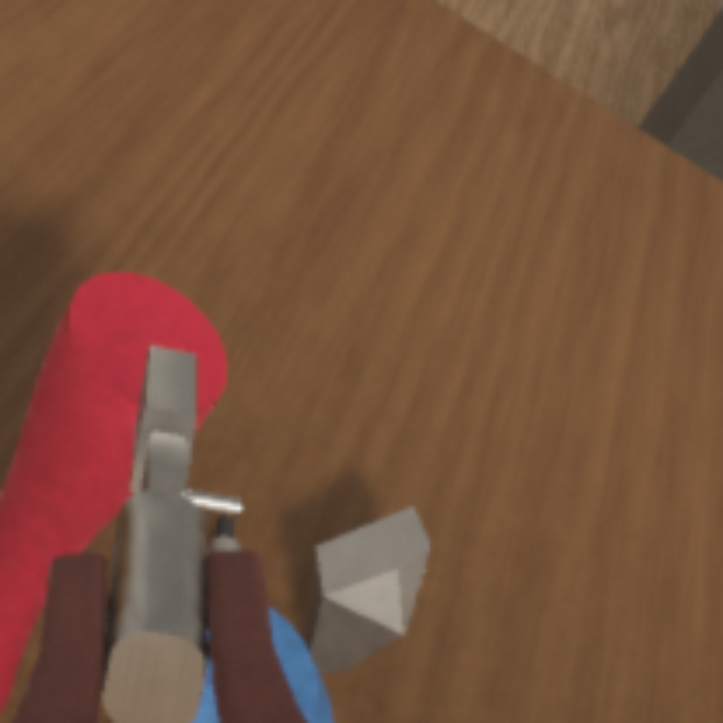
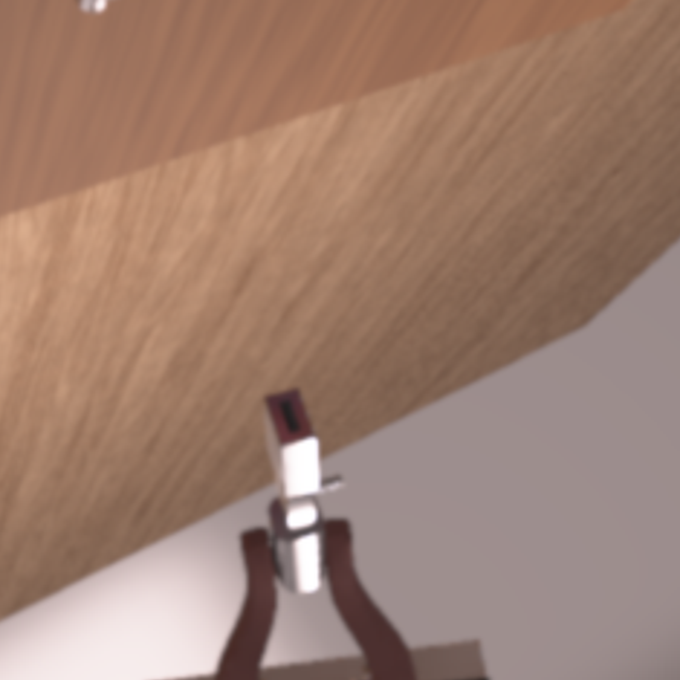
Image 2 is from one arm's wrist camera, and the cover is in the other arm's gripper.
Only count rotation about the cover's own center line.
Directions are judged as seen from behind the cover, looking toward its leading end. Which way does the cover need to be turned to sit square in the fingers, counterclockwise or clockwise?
counterclockwise

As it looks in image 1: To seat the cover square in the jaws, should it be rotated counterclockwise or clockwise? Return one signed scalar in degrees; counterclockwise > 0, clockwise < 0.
10

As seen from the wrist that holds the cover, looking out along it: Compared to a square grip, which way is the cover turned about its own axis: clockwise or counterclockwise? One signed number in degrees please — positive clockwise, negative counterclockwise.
10

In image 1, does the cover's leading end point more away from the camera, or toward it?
away

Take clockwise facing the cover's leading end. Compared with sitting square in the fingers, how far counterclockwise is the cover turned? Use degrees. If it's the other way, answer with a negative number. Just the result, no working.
10
